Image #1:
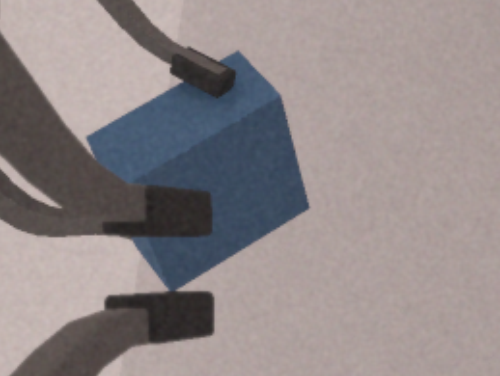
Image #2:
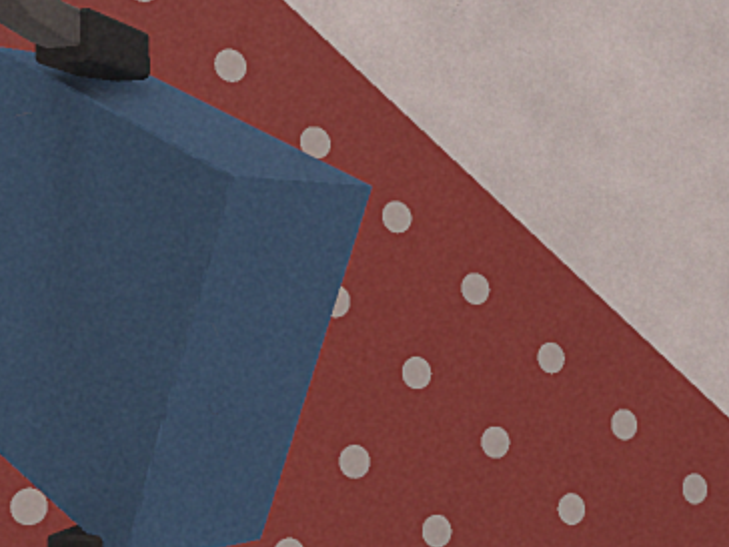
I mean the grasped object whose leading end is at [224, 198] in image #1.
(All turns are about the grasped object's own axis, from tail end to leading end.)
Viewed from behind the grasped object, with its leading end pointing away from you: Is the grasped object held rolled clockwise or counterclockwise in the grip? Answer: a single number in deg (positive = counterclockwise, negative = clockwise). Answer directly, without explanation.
-24
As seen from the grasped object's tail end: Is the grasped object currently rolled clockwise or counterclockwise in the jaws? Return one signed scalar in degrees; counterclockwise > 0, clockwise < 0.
-24
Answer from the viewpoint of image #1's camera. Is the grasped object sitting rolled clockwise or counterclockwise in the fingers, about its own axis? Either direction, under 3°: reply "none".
counterclockwise
